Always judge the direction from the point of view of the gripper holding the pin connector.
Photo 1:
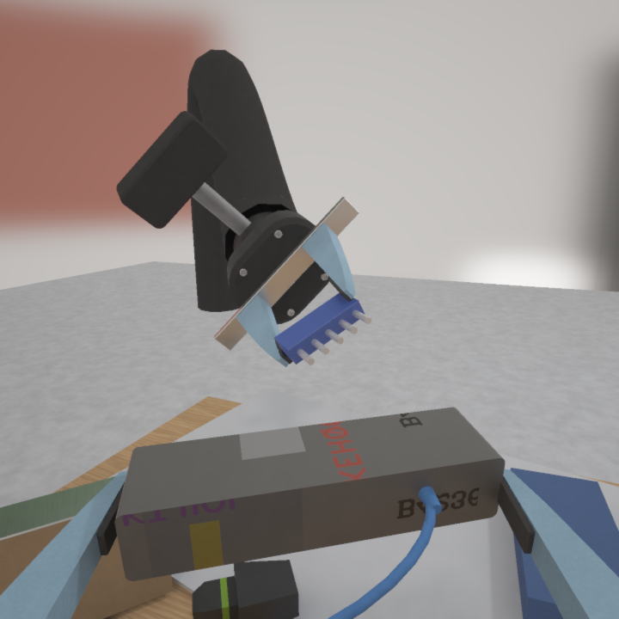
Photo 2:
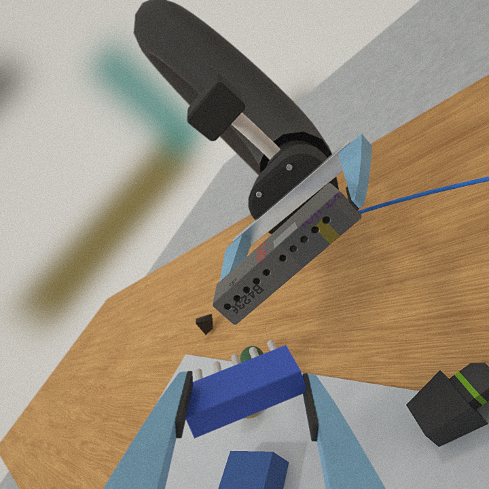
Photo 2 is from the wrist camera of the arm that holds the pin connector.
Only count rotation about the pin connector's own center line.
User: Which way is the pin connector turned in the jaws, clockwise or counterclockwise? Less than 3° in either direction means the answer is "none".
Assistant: Counterclockwise
